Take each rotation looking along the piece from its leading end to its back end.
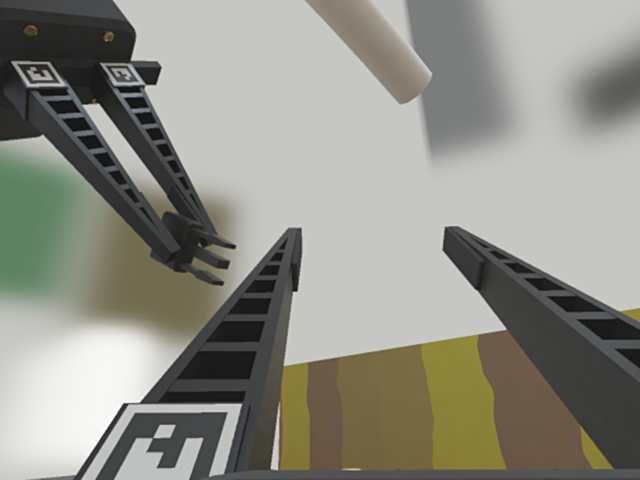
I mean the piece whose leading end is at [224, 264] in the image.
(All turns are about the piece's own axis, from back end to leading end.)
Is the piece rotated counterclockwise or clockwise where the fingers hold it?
Clockwise
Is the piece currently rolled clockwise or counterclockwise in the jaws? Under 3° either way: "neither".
Clockwise
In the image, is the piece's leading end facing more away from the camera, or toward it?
Toward
